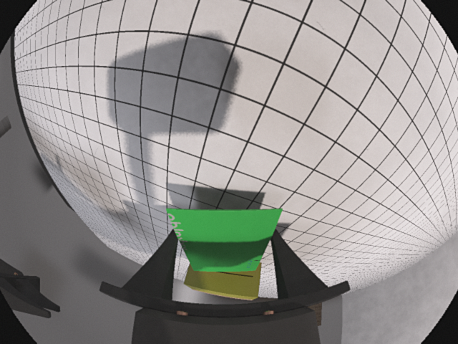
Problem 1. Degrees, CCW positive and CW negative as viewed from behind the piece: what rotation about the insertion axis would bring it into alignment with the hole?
-10.9°
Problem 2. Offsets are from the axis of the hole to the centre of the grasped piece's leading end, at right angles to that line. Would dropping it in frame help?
No
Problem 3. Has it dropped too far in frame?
Yes
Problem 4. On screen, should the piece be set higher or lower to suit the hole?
higher
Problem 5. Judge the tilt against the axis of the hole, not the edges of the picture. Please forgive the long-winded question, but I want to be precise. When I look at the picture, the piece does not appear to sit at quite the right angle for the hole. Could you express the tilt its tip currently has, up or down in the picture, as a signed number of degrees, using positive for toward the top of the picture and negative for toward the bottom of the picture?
-5.0°
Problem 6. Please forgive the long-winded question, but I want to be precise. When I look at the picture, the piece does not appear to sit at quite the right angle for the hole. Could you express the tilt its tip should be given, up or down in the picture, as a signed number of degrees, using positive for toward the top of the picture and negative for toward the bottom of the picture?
+5.0°
